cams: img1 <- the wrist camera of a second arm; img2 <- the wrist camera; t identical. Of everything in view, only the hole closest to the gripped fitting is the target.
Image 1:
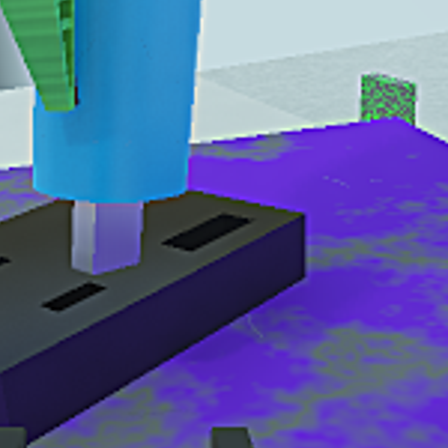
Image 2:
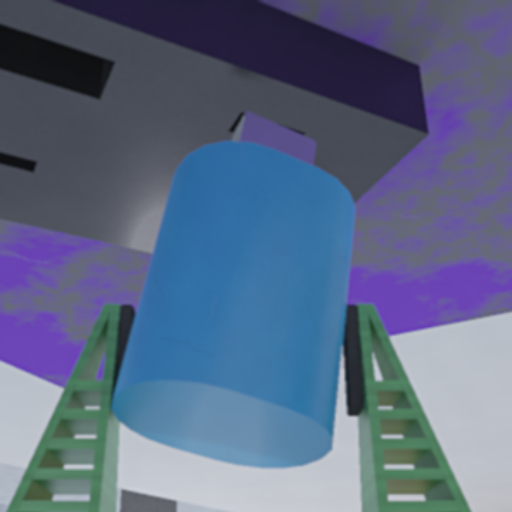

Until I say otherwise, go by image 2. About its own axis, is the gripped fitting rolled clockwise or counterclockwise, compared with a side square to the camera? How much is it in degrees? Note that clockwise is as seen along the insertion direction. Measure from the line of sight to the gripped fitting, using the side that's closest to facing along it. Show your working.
Across its tip, its midline runs from (241,121) to (307,150)
Square to the camera, that would run from (239,129) to (311,142)
So it's rolled about 17° clockwise
=> Clockwise, 17°
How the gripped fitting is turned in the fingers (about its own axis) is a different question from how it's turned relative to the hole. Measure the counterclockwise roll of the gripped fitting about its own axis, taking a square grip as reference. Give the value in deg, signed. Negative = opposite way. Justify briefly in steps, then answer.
Across its tip, its midline runs from (241,121) to (307,150)
Square in the fingers, that would run from (239,131) to (311,140)
So it's rolled about 22° clockwise
=> -22
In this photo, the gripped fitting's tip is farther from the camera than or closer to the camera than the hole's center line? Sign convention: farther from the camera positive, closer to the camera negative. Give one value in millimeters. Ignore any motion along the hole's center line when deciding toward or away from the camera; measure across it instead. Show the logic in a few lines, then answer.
Image 2: tip at (275,136), hole at (266,132)
Image 1: tip at (105,265), hole at (74,296)
Let g be the gap along the axis, d the offset away from image 2's camera, and s the offset to the right in image 2
s ≈ 1.7 mm
In image 2 it looks 0.8 mm out along the axis: 0.77 g + 0.64 d = 0.8
In image 1 it looks 8.1 mm across the axis (right is positive): -0.92 d - 0.39 s = 8.1
Solving: g = 9.0 mm, d = -9.5 mm
=> -9.5
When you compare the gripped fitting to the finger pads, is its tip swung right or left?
Right
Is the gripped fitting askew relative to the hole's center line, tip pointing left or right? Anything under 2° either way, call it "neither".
Right
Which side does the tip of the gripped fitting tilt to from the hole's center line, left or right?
Right
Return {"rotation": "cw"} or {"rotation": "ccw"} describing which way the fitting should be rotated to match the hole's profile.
{"rotation": "cw"}
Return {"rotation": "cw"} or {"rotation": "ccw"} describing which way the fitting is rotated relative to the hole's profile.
{"rotation": "ccw"}
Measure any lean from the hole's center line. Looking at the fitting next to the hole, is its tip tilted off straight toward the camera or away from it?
Its tip is tilted off away from the camera.
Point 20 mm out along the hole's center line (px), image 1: (63,217)
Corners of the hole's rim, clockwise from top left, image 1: (39,305), (88,281), (107,288), (57,312)
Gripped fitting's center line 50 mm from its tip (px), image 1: (117,35)
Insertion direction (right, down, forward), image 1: [0.10, 0.90, 0.43]
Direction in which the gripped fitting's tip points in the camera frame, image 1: [-0.06, 0.95, 0.32]
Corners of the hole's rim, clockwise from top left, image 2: (241,112), (305,133), (290,151), (227,131)
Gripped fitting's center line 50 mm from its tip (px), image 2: (236,352)
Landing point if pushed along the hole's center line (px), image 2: (274,100)
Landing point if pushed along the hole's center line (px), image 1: (109,301)
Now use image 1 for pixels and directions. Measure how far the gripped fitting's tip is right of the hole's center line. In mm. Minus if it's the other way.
+8.2
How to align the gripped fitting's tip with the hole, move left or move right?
Left
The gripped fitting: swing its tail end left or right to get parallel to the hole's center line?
Left
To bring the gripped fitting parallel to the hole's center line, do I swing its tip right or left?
Right
